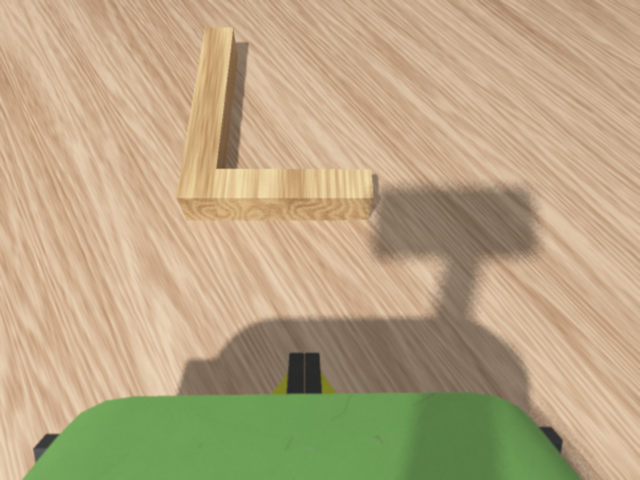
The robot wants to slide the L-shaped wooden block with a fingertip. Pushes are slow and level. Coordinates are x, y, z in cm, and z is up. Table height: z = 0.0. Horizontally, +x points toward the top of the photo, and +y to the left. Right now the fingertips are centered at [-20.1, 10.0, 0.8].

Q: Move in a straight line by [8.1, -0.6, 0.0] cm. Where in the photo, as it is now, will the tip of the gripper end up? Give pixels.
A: [319, 185]

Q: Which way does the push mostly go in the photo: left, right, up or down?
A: up

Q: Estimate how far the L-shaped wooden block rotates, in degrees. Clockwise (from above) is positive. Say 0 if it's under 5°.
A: -10
